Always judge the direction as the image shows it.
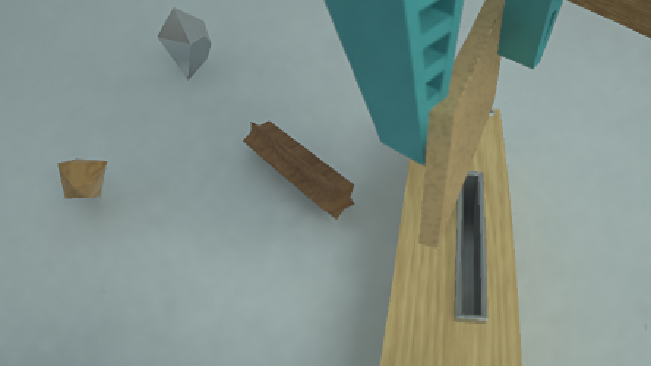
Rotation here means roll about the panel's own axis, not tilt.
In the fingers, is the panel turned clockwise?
No
